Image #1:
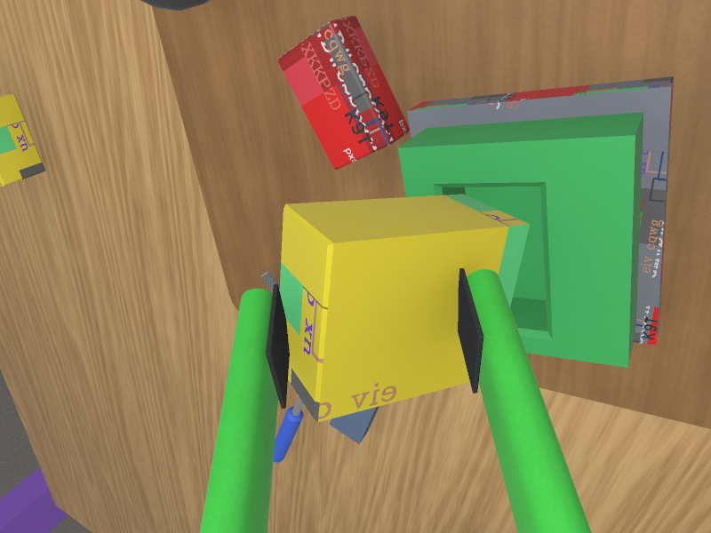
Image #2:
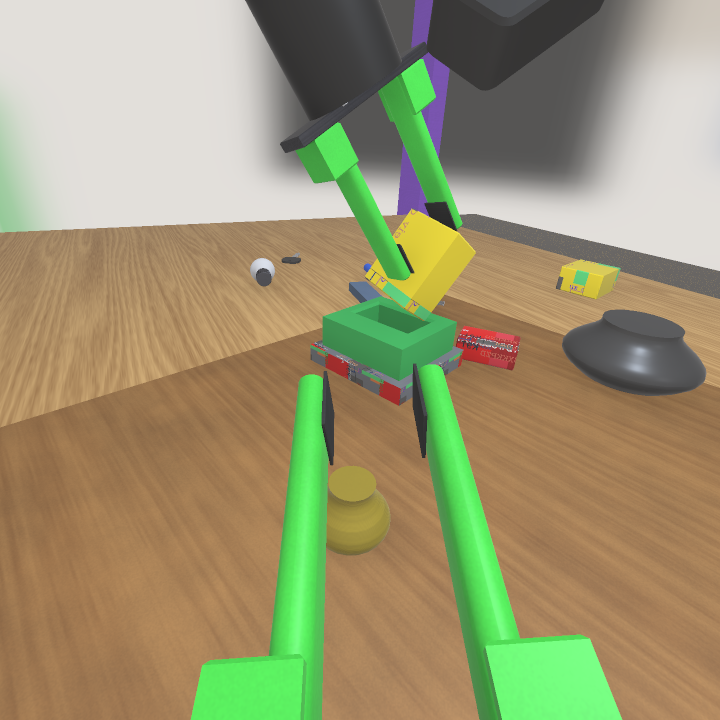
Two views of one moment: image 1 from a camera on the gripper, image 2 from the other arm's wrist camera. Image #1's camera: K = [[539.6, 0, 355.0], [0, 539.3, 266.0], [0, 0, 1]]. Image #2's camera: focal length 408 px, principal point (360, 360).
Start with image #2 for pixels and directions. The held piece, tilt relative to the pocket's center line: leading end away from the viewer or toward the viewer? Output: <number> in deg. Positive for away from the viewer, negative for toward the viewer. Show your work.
If it were straight, the held piece would be seen about 70° from end-on
It's seen about 87° from end-on
Its tail end leans 87 - 70 = 17° away from the viewer, so its leading end points toward the viewer
Answer: -17
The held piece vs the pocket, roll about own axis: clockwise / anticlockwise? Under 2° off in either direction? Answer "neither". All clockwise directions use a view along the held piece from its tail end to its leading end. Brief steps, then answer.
Across its leading end, its midline runs from (375, 285) to (413, 314)
Matched to the pocket, that would run from (372, 283) to (416, 316)
So it's rolled about 10° clockwise
Answer: Clockwise
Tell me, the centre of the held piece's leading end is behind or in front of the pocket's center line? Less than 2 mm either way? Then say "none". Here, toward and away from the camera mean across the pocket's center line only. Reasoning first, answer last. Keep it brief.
Image #2: leading end at (393, 299), pocket at (392, 315)
Image #1: leading end at (480, 283), pocket at (493, 263)
Let g be the gap along the axis, d the offset away from image #2's camera, and s the offset to the right in image #2
s ≈ -0.1 mm
In image #2 it looks 12.6 mm out along the axis: 0.93 g + 0.37 d = 12.6
In image #1 it looks 7.4 mm out along the axis: 0.54 g + 0.78 d - 0.3 s = 7.4
Solving: g = 13.5 mm, d = 0.1 mm
Answer: none
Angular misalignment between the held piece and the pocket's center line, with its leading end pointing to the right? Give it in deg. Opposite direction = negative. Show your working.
Leading end at (393, 299)
50 mm back along its center line: (434, 243)
If it were straight, that would be at (399, 231)
The difference has a component of 36.3 px to the right
At about 1.41 px/mm, that's 36.3 / 1.41 = 25.7 mm
Its tail end leans asin(25.7 / 50) = 31° that way, so its leading end points to the left
Answer: -31
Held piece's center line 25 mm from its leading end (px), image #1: (414, 294)
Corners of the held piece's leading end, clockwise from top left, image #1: (467, 197), (529, 226), (494, 370), (442, 328)
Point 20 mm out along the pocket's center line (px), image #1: (474, 293)
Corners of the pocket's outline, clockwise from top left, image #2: (353, 311), (379, 302), (431, 320), (407, 332)
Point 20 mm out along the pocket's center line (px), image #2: (394, 291)
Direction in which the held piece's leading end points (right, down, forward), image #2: [-0.58, 0.79, 0.21]
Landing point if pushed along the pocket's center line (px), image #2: (392, 315)
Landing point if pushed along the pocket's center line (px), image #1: (493, 263)
